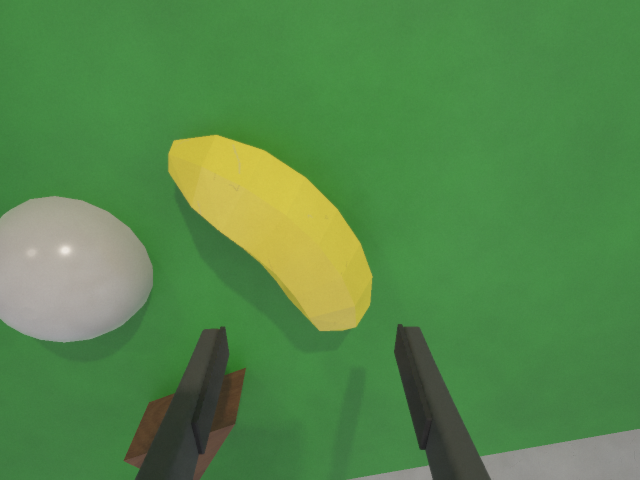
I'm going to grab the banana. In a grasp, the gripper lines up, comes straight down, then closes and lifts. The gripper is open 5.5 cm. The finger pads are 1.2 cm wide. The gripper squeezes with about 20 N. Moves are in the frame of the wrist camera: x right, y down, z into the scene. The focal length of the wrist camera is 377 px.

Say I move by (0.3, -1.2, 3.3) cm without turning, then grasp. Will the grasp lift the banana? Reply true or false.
true

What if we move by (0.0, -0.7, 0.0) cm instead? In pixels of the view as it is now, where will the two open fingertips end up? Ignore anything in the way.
(227, 319) and (395, 317)
